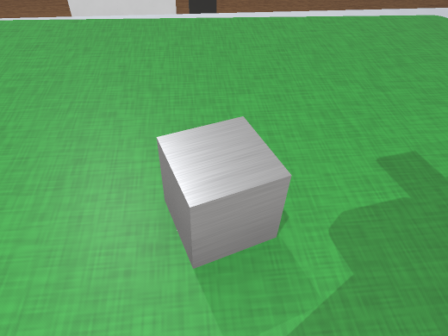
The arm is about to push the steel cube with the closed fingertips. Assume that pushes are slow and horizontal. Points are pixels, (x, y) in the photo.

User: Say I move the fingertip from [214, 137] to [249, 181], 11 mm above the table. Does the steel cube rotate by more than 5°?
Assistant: Yes.
